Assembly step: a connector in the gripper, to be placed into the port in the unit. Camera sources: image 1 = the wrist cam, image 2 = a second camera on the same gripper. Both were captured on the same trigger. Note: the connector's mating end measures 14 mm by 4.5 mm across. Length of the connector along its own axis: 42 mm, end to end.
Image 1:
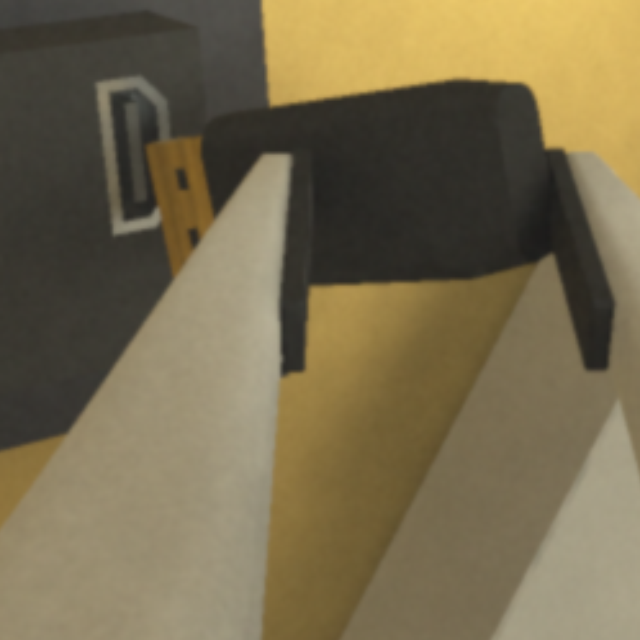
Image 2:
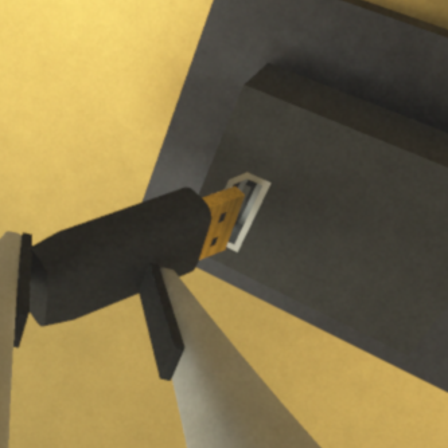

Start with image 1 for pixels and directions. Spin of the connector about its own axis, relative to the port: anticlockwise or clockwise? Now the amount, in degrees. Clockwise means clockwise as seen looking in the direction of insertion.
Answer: 0.0 degrees
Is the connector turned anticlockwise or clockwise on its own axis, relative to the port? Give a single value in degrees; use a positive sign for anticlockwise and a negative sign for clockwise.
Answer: 0.0
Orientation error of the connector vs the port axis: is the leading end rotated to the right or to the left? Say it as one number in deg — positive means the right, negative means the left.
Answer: -27.8
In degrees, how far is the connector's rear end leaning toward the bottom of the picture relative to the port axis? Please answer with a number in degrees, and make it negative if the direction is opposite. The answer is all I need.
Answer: -13.0
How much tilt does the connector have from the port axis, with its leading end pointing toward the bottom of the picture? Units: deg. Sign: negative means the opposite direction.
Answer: 13.0
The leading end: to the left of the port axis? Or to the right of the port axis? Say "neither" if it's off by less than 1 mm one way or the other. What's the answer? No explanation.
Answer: neither
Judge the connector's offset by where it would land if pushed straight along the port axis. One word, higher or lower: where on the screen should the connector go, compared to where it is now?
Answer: higher
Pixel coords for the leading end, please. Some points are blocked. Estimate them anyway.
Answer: [172, 207]
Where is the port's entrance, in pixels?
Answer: [138, 154]
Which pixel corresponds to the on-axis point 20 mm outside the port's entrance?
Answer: [206, 196]
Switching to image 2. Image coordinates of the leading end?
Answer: [228, 215]
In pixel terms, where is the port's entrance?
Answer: [236, 210]
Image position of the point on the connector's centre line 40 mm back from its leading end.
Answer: [43, 285]
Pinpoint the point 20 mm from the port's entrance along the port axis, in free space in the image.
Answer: [203, 253]
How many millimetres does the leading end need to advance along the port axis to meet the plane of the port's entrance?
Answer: 9.9 mm
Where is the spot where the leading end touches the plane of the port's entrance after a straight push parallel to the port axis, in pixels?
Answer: [243, 195]
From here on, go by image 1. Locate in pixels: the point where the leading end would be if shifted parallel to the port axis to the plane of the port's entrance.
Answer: [141, 185]
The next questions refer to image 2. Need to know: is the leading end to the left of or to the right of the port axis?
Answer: Right
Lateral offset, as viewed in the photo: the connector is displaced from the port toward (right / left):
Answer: Right
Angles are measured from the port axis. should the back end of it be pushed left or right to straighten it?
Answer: right
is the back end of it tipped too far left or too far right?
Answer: left
